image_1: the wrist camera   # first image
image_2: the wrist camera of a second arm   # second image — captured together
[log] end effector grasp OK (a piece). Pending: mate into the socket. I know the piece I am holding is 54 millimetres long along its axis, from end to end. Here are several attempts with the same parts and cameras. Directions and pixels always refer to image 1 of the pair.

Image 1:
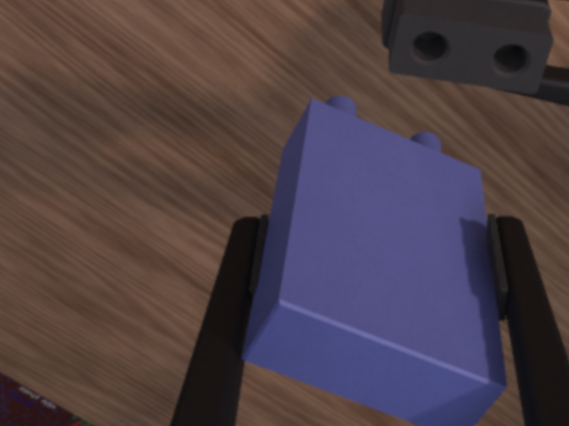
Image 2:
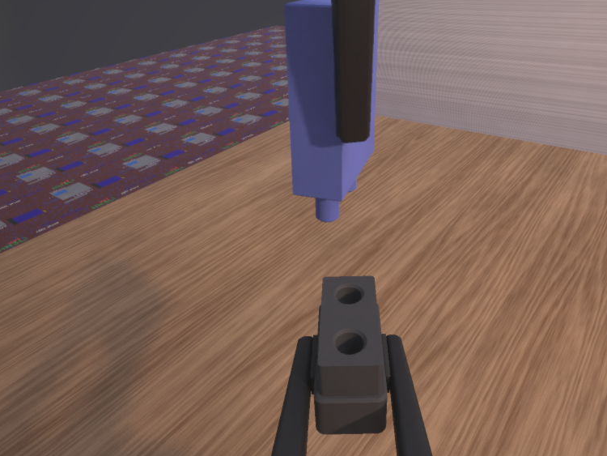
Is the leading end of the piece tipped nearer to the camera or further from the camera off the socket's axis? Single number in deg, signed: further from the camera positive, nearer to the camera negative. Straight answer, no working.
2

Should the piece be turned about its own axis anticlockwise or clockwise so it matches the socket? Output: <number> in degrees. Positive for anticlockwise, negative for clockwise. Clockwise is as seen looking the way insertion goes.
16

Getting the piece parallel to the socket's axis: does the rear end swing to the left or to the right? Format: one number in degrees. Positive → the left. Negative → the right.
-1

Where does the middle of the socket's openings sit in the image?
[470, 54]

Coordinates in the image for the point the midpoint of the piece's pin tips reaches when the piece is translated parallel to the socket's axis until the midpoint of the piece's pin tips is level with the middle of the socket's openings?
[382, 52]

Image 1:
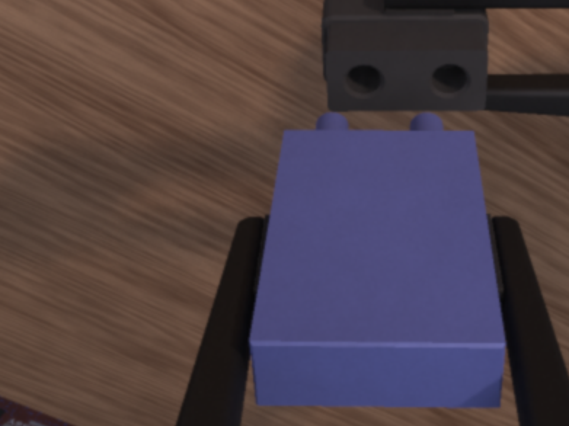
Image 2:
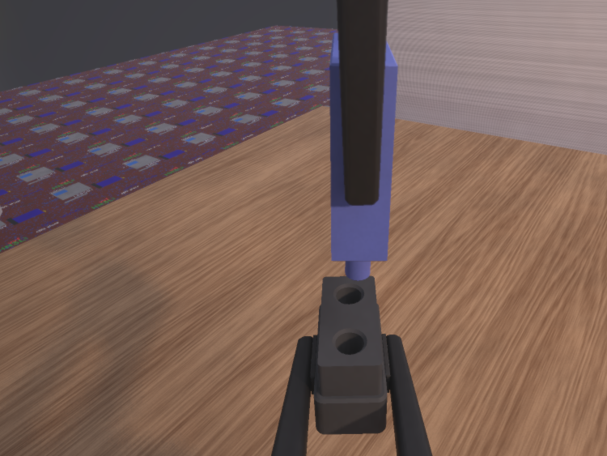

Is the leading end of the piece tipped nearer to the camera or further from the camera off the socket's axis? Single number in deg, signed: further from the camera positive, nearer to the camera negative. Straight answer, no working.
1

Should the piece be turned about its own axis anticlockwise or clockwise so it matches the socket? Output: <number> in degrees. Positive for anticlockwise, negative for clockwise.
0

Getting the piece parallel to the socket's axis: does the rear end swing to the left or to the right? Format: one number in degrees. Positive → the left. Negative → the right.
-1

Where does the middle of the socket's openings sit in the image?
[406, 81]

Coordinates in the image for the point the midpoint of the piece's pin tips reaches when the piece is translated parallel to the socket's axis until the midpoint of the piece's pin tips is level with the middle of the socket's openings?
[378, 72]

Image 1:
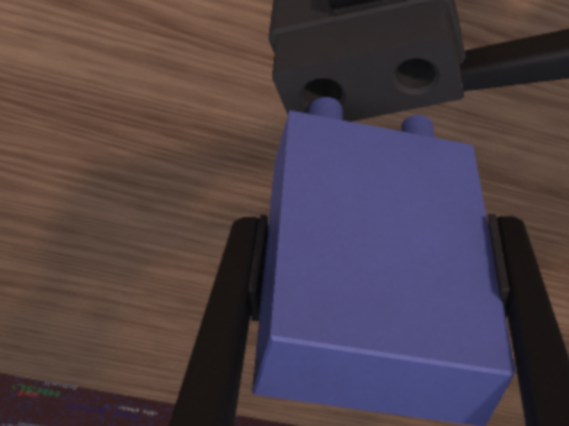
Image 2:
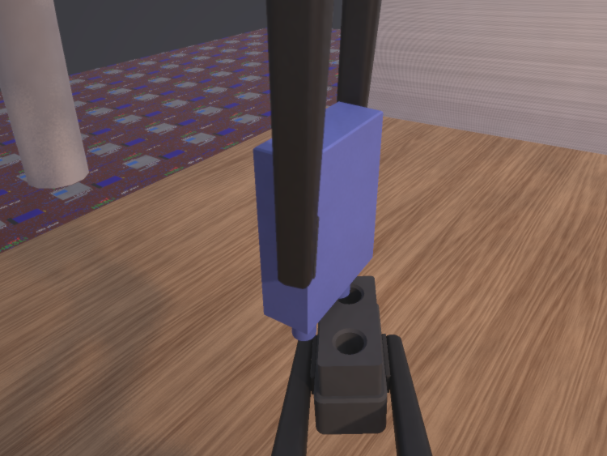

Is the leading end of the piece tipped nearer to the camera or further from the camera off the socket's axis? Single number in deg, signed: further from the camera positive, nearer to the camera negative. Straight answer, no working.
3

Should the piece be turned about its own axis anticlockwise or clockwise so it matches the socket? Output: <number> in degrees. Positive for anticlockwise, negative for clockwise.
29

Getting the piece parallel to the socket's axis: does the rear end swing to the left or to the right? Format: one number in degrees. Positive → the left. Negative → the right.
0

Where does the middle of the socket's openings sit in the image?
[368, 86]

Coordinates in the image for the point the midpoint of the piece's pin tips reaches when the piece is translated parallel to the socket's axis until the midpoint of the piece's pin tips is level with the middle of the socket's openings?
[371, 115]
